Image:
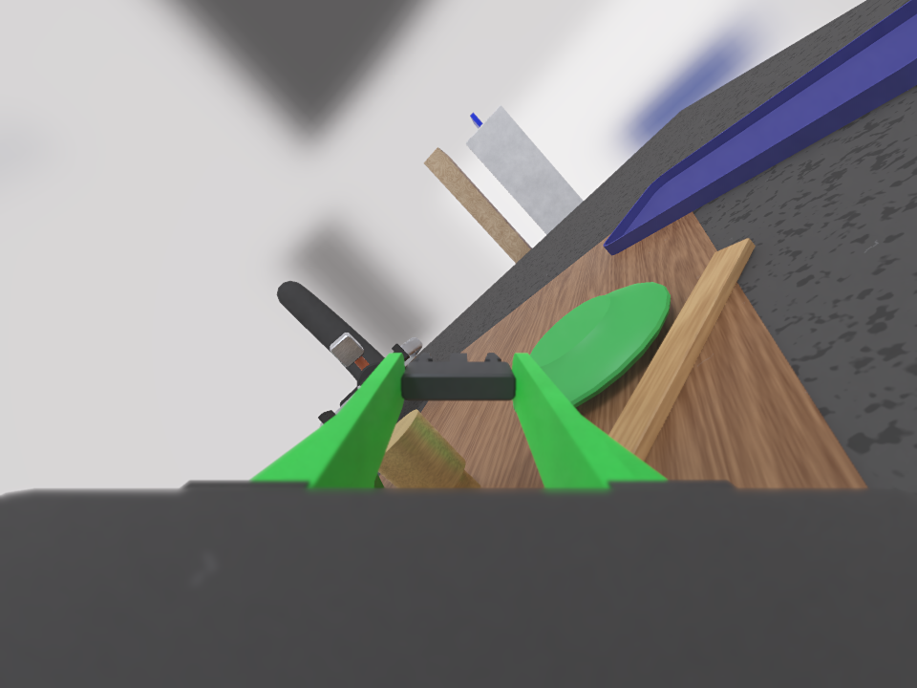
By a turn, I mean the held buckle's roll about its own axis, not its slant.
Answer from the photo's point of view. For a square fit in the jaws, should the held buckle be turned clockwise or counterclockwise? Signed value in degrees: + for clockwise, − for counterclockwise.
0
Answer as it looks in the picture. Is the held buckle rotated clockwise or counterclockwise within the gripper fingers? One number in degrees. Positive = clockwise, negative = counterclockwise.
0
